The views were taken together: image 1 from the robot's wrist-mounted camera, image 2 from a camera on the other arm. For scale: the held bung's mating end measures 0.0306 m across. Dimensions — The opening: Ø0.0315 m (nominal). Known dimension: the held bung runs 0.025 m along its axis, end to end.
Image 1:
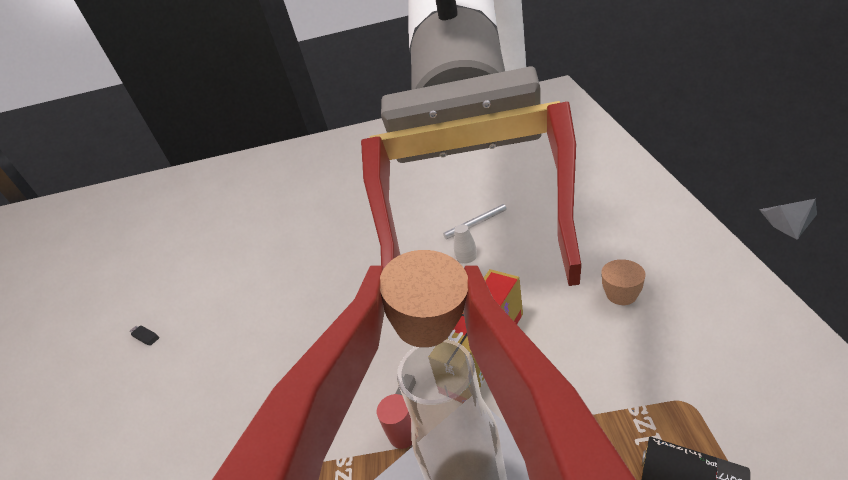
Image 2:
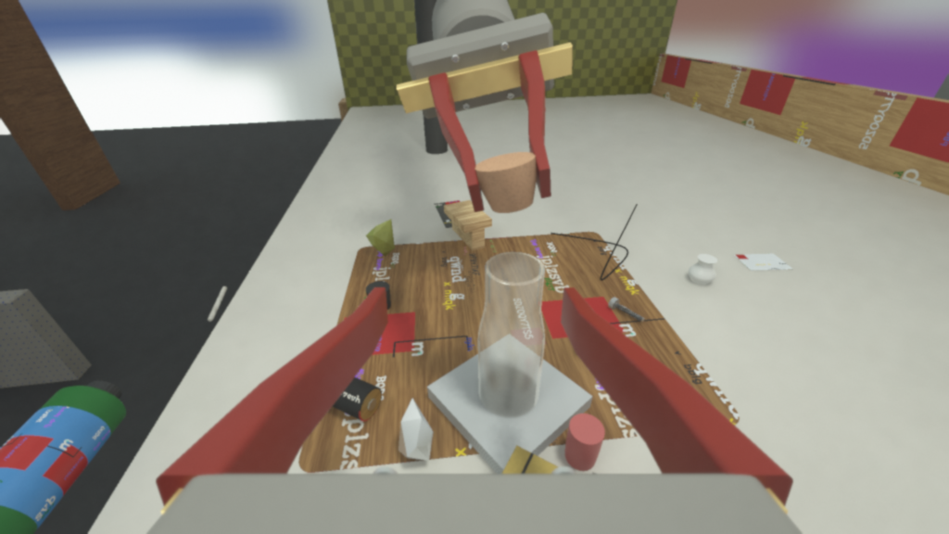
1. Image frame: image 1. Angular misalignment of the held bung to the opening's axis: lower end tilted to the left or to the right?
left
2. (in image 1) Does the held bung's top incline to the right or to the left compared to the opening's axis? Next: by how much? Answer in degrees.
right, 10 degrees
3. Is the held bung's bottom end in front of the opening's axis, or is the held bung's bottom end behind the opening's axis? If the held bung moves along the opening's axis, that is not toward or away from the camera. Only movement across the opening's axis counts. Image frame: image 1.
in front
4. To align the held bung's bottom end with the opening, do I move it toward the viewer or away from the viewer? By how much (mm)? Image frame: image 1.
away, 6 mm
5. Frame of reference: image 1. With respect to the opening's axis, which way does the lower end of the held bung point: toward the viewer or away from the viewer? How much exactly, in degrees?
away, 8 degrees
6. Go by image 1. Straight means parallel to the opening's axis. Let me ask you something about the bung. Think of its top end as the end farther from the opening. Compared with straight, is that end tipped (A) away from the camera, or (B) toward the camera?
B
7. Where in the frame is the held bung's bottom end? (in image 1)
(423, 322)
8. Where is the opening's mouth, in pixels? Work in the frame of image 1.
(435, 369)
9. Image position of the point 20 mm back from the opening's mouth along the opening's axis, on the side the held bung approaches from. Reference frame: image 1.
(426, 340)
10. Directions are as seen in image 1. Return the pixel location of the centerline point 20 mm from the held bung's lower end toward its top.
(423, 289)
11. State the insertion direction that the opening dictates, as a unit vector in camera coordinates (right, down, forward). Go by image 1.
[0.19, 0.77, 0.60]
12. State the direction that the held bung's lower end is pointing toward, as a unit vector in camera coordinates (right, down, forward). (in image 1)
[0.00, 0.72, 0.69]
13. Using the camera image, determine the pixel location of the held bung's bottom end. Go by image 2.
(512, 204)
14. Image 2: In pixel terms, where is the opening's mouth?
(514, 267)
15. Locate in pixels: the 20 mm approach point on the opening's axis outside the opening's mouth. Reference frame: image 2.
(516, 238)
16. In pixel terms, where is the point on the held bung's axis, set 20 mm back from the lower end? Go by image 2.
(506, 169)
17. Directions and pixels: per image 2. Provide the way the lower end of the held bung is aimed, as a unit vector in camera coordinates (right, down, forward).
[0.21, 0.86, 0.47]
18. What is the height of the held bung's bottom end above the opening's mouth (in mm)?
38 mm
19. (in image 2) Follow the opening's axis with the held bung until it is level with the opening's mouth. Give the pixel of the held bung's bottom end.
(509, 261)
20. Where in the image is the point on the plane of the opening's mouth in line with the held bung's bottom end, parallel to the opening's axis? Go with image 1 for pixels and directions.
(440, 379)
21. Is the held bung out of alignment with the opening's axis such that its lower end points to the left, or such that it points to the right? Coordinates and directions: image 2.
right
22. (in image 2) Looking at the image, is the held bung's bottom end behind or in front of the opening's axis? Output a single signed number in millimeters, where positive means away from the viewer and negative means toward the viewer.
6
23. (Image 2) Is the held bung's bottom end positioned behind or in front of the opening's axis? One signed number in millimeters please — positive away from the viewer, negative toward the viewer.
6
